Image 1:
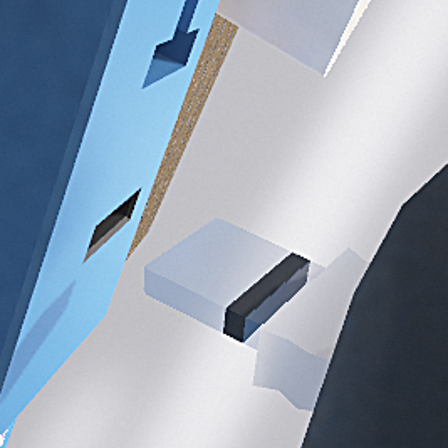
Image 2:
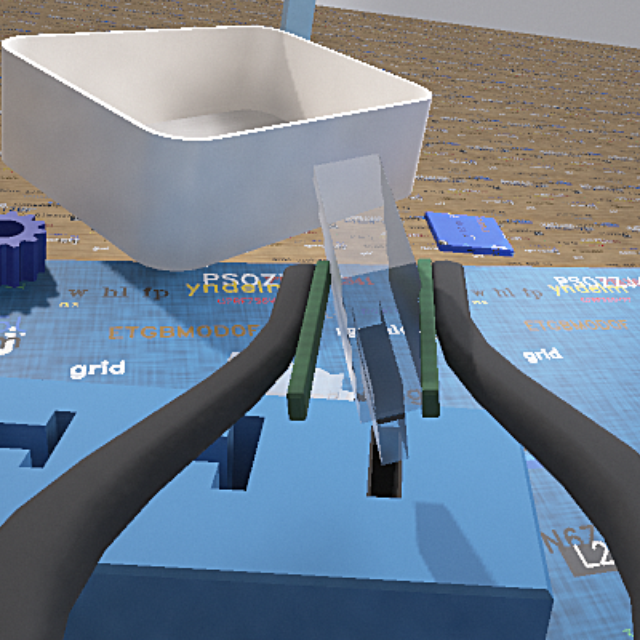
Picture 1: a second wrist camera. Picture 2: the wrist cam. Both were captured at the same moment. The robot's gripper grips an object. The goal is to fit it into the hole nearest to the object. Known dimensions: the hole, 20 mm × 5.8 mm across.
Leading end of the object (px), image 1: (180, 252)
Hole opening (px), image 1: (114, 222)
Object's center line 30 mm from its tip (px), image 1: (329, 324)
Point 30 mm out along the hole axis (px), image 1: (273, 289)
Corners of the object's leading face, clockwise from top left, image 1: (144, 265), (214, 218), (212, 241), (143, 290)
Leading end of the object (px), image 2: (384, 421)
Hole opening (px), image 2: (385, 459)
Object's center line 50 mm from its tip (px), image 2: (367, 263)
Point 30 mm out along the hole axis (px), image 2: (396, 345)
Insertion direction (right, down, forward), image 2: [-0.09, 0.93, 0.37]
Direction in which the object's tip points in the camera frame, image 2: [0.03, 0.75, 0.66]
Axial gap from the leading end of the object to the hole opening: 12.8 mm
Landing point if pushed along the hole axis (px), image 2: (380, 468)
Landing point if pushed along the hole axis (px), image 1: (109, 223)

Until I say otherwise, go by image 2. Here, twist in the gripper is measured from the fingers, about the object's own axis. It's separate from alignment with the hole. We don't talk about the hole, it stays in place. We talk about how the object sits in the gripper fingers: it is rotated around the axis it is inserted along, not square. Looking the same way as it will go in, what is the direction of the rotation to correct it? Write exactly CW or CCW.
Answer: CW

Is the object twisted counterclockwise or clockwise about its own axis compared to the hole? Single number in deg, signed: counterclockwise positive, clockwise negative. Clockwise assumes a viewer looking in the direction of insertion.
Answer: 14.6

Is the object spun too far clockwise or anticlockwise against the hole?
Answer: anticlockwise

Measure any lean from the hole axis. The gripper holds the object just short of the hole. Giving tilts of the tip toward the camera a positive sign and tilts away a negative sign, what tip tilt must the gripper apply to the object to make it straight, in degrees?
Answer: +20.1°

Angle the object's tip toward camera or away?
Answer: toward

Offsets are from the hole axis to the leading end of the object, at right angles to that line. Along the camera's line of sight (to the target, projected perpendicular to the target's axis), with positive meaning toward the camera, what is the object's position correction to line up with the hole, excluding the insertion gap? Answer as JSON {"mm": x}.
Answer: {"mm": -2.8}

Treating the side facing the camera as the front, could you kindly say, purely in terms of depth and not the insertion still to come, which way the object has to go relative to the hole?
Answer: Toward the back

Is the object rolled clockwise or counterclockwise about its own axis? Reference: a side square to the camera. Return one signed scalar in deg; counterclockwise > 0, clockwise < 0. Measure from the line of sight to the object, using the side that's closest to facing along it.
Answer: 7.1

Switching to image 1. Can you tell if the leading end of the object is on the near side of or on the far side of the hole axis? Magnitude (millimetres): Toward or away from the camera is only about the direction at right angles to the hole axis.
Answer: Near side, 2.9 mm

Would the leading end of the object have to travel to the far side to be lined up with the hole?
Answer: Yes

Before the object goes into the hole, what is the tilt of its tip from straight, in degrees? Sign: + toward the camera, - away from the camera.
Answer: -20.8°

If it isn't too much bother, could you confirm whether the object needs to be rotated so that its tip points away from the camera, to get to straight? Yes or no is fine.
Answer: No
